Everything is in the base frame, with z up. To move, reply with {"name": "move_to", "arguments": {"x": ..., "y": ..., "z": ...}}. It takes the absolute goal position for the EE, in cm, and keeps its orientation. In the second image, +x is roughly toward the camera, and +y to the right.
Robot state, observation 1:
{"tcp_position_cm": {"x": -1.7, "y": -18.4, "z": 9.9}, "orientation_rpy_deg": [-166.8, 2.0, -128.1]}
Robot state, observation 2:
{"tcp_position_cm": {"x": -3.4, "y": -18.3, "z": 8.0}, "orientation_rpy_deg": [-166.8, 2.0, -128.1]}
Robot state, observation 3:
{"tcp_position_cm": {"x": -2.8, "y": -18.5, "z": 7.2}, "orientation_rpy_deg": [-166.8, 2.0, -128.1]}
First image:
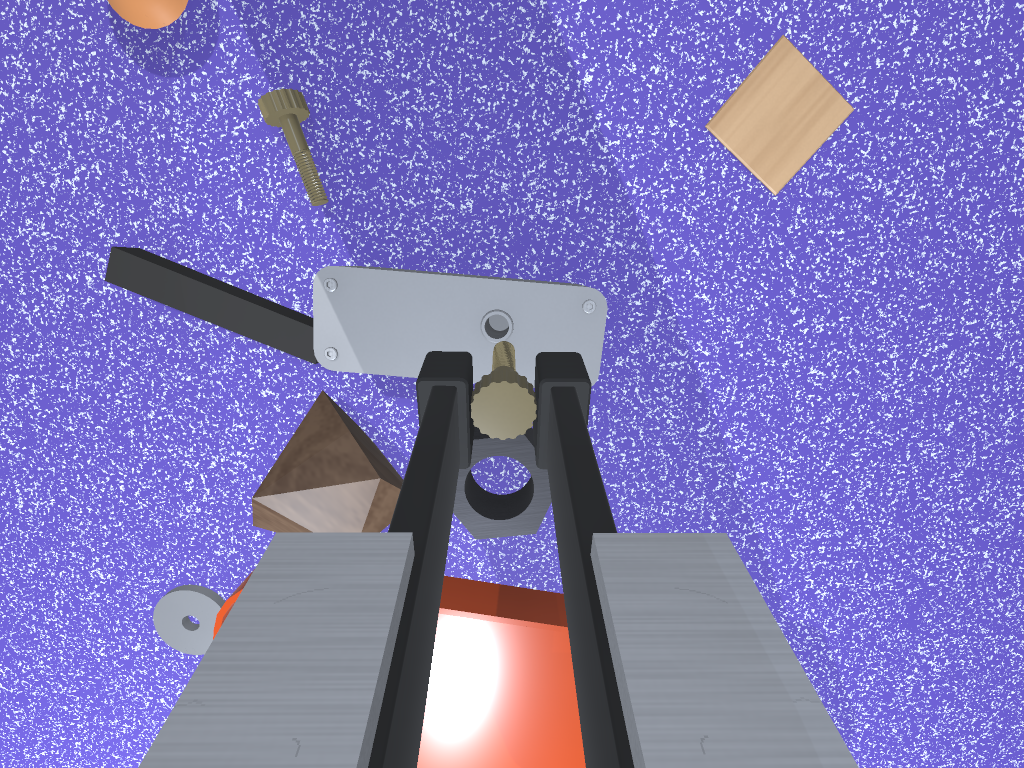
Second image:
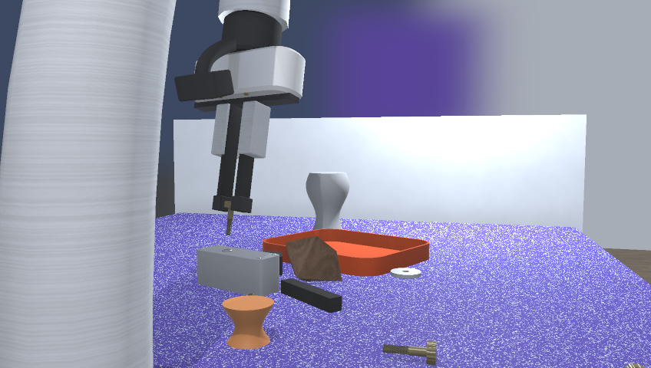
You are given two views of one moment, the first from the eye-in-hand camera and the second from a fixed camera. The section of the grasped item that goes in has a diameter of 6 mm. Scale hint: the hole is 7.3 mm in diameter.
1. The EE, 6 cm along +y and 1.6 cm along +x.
{"name": "move_to", "arguments": {"x": -1.2, "y": -12.5, "z": 7.2}}
